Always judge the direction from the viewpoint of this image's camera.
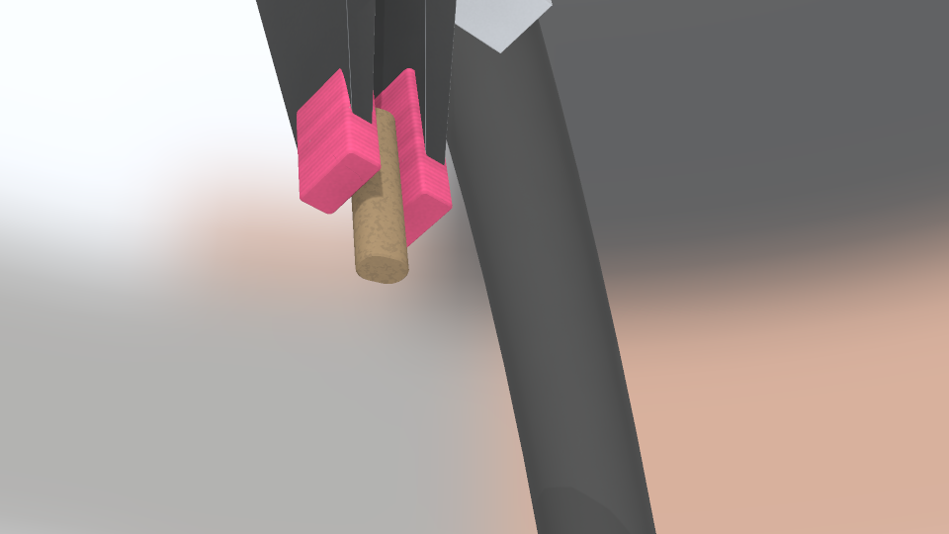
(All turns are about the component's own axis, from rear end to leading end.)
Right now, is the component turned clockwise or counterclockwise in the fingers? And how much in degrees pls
18 deg counterclockwise
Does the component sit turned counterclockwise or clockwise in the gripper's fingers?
Counterclockwise
